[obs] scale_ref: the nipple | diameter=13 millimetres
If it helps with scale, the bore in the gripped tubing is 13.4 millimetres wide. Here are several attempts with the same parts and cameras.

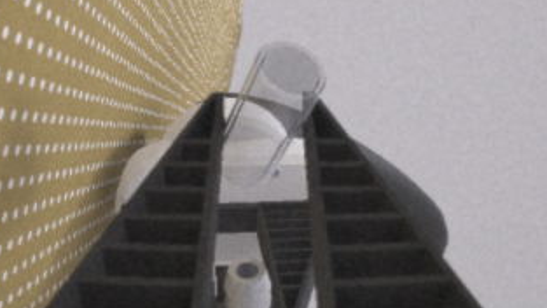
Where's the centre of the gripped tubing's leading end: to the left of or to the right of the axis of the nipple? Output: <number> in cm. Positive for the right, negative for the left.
-0.02
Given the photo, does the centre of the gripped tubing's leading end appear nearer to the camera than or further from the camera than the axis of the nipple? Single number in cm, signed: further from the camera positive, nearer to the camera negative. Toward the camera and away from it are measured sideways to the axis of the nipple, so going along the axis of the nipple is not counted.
0.87
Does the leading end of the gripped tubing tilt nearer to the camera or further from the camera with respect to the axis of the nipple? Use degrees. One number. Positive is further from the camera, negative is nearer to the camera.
21
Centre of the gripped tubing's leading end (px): (243, 159)
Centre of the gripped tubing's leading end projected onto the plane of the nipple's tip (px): (245, 248)

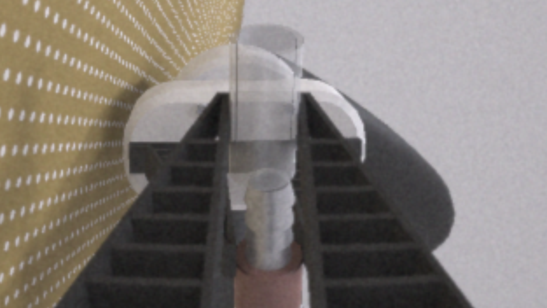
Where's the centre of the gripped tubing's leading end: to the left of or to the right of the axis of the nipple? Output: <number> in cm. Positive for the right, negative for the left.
-0.20
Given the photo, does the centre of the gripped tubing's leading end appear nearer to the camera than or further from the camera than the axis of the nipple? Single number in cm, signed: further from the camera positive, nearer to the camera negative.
-0.12
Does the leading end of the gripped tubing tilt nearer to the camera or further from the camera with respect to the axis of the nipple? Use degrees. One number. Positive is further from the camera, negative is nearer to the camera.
0
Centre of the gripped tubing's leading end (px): (261, 170)
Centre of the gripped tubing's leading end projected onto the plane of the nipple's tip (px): (261, 182)

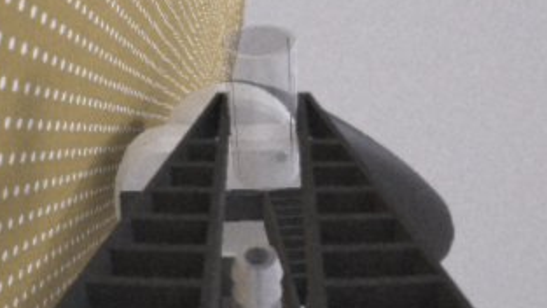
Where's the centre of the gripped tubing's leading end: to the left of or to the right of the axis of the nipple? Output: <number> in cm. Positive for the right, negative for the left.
0.25
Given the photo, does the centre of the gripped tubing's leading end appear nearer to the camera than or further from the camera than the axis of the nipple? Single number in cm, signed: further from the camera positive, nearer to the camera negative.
1.23
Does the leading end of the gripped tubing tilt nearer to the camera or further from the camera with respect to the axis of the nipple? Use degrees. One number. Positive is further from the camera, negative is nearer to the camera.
2
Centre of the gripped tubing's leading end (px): (266, 170)
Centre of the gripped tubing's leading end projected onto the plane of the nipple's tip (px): (266, 223)

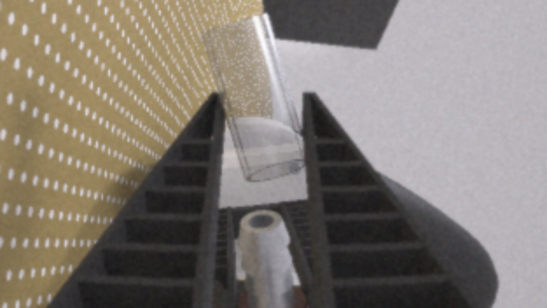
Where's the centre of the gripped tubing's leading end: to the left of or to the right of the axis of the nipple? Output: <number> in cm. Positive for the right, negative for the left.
0.54
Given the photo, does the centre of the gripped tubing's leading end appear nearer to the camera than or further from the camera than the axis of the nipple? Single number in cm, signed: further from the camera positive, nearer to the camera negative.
-0.05
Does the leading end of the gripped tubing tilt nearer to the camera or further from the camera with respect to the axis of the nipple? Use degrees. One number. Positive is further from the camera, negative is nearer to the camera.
-16
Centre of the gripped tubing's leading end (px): (277, 170)
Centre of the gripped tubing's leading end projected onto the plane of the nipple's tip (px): (283, 219)
